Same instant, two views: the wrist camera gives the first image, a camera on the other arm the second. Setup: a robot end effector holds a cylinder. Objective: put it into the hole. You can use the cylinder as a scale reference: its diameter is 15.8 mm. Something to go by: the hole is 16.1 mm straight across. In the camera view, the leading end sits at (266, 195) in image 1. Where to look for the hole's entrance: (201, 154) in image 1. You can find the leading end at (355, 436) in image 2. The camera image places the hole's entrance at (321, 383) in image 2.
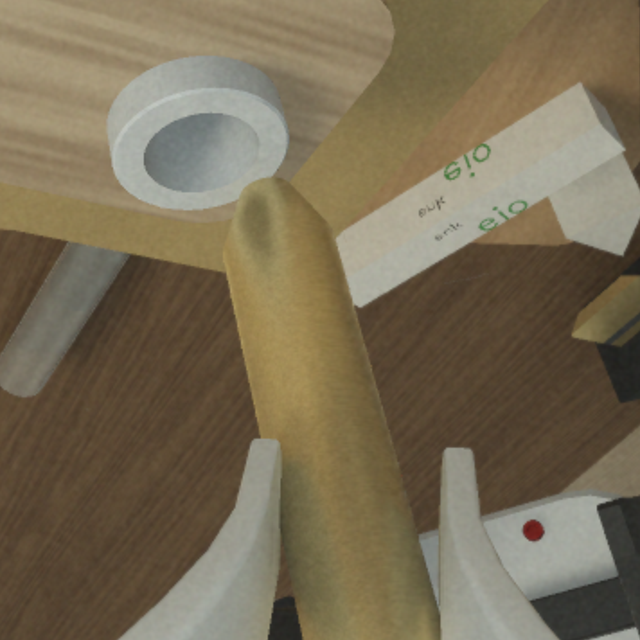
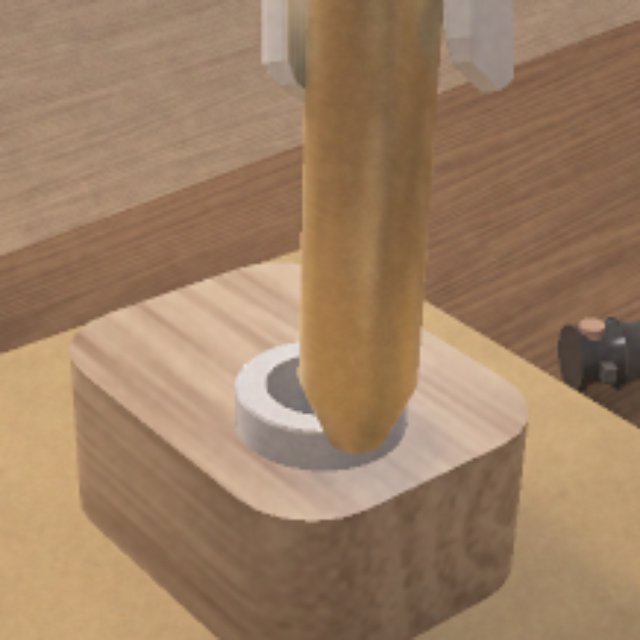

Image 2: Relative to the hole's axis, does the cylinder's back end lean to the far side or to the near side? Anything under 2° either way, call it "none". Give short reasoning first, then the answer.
Leading end at (355, 436)
50 mm back along its center line: (371, 89)
If it were straight, that would be at (371, 89)
The difference has a component of 0.0 px to the far side
At about 3.21 px/mm, that's 0.0 / 3.21 = 0.0 mm
Its back end leans asin(0.0 / 50) = 0° that way
Answer: none
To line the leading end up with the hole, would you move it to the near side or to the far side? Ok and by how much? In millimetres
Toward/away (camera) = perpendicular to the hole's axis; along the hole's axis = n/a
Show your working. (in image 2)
Image 2: leading end at (355, 436), hole at (321, 383)
Image 1: leading end at (266, 195), hole at (201, 154)
Let g be the gap along the axis, d the offset away from image 2's camera, and s the offset to the right in image 2
s ≈ 5.0 mm
In image 2 it looks -6.9 mm out along the axis: 0.84 g + 0.54 d - 0.01 s = -6.9
In image 1 it looks 7.7 mm out along the axis: 0.75 g - 0.64 d - 0.15 s = 7.7
Solving: g = 0.2 mm, d = -13.0 mm
Answer: 13.0 mm to the far side
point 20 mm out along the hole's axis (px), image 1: (226, 269)
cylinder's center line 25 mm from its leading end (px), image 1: (301, 338)
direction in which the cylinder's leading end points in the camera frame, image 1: [-0.18, -0.78, 0.60]
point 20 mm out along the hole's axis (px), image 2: (325, 259)
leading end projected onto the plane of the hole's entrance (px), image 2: (355, 437)
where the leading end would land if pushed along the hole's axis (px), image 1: (266, 194)
